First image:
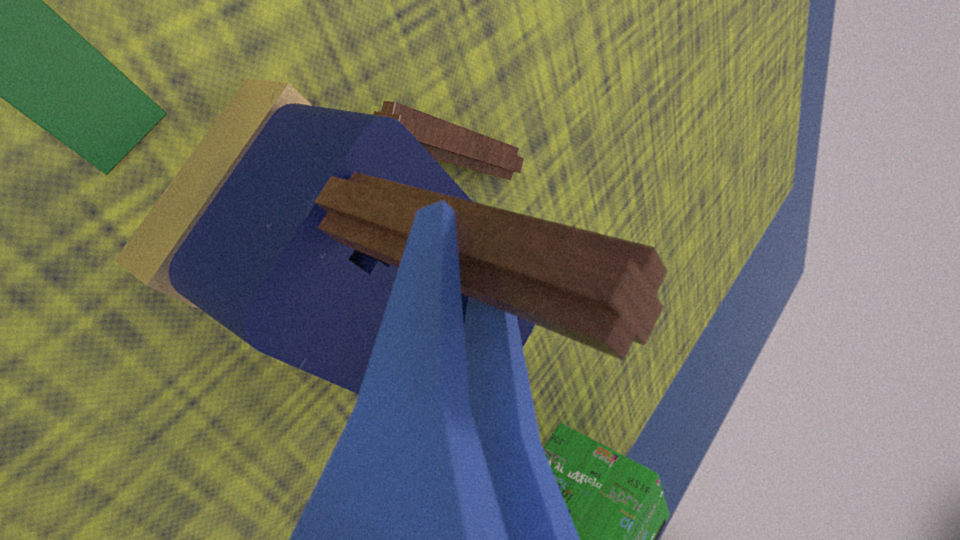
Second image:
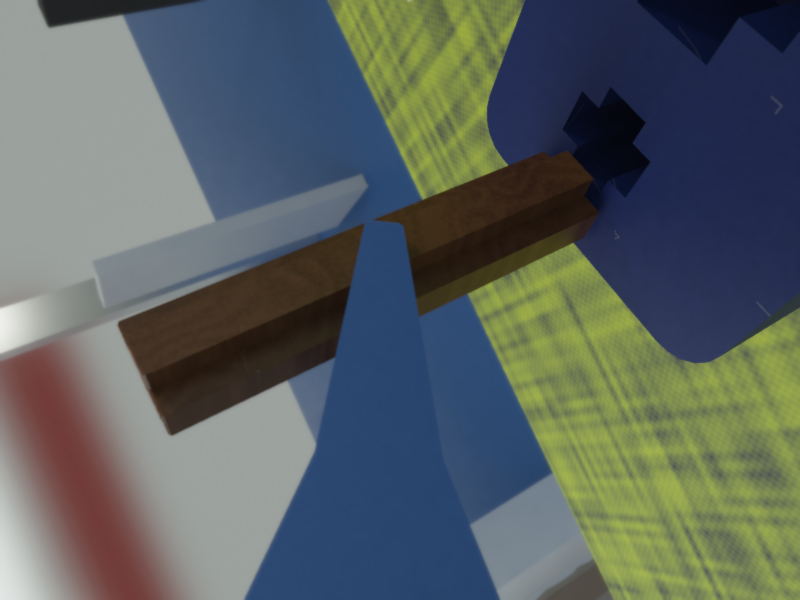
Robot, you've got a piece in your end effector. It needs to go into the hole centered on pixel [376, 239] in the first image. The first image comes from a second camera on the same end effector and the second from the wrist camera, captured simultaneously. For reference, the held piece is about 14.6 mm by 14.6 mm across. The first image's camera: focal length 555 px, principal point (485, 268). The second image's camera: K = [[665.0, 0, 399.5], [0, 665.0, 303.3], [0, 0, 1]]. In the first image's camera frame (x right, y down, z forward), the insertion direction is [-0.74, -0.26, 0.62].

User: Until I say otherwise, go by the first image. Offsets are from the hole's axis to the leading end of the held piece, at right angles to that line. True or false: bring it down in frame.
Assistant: True
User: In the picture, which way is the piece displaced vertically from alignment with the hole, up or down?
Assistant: Up
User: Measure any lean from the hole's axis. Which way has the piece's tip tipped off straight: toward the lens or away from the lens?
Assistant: Away from the lens, by 2.4°.
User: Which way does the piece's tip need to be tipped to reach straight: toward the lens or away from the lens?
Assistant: Toward the lens, by 2.4°.
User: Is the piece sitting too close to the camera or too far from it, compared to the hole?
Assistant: Too close
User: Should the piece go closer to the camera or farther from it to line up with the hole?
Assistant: Farther
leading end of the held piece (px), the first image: (345, 207)
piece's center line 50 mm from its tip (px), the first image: (516, 264)
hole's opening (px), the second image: (603, 144)
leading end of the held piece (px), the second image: (565, 193)
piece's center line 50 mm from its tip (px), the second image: (300, 310)
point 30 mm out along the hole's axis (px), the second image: (445, 202)
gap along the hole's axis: 0.5 mm
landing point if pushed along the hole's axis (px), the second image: (567, 193)
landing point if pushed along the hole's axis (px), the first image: (344, 206)
